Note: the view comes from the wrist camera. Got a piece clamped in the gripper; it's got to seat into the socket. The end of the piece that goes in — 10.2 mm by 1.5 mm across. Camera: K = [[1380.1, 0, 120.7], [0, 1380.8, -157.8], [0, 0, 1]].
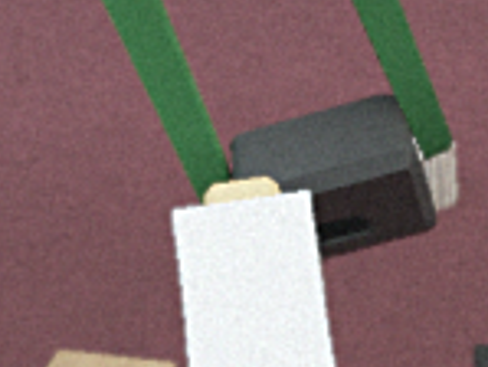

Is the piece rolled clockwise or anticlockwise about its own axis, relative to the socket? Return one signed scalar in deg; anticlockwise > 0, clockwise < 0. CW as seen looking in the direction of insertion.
-8

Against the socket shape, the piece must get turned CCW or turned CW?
CCW
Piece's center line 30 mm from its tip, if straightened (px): (258, 326)
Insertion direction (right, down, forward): [0.01, -0.30, 0.95]
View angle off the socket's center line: 34°

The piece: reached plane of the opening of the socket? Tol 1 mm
Yes

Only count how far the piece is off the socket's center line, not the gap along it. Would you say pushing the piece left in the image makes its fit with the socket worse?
Yes
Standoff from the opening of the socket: 0.2 mm
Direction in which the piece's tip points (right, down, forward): [0.02, -0.29, 0.96]

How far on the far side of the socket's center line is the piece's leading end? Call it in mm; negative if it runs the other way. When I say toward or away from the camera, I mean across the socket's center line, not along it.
-9.7

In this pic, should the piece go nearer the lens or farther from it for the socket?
Farther
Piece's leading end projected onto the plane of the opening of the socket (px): (240, 184)
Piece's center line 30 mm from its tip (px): (257, 322)
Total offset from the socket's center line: 14.6 mm
